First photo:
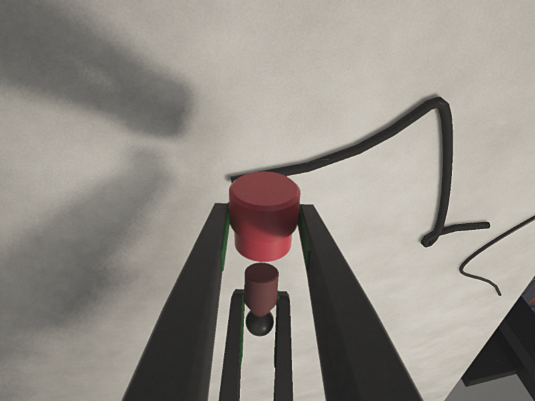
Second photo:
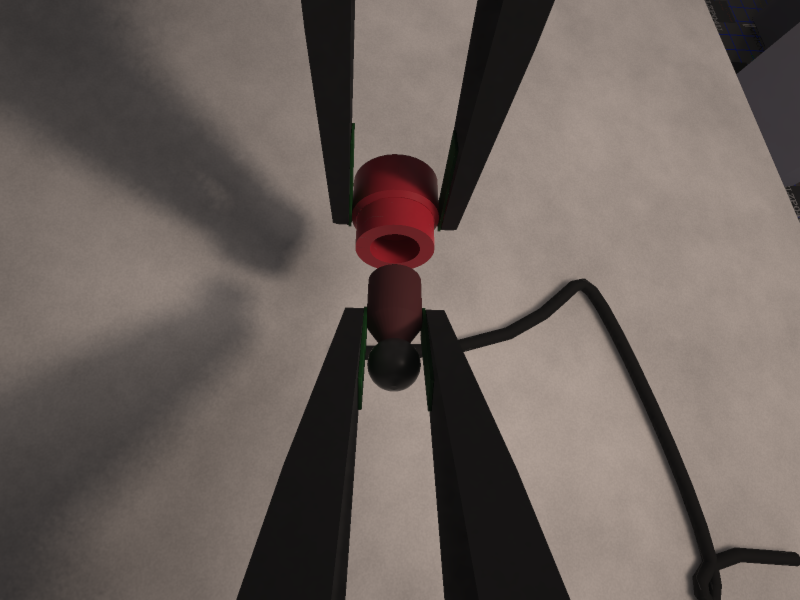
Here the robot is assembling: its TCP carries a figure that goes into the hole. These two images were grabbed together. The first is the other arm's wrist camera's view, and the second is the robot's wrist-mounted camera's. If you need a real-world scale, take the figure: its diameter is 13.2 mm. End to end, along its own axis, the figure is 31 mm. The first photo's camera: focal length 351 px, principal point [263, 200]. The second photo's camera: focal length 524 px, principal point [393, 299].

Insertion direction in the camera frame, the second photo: [0.01, -0.87, 0.50]
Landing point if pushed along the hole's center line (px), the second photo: [395, 242]
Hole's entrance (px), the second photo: [394, 249]
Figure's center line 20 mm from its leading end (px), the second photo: [394, 346]
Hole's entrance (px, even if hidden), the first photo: [262, 242]
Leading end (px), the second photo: [394, 280]
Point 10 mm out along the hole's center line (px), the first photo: [262, 261]
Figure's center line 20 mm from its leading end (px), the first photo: [260, 312]
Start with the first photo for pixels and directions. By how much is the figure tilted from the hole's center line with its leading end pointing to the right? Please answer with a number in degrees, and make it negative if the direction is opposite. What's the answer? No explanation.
0
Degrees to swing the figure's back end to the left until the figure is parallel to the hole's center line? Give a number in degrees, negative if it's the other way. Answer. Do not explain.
0
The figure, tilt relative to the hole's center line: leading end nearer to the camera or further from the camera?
Further
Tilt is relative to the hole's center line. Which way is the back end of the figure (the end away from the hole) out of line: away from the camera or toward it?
Toward it
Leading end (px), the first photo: [261, 271]
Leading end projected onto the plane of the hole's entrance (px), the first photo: [262, 247]
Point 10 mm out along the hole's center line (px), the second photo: [394, 281]
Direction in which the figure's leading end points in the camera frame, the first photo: [0.03, -0.91, -0.41]
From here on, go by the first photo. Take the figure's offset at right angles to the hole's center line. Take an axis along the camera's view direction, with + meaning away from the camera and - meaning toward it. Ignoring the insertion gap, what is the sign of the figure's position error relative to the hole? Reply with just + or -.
-
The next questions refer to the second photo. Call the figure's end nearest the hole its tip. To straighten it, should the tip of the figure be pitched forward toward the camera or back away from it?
The tip should be pitched forward toward the camera.
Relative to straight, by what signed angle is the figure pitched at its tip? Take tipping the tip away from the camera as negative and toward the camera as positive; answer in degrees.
-10°
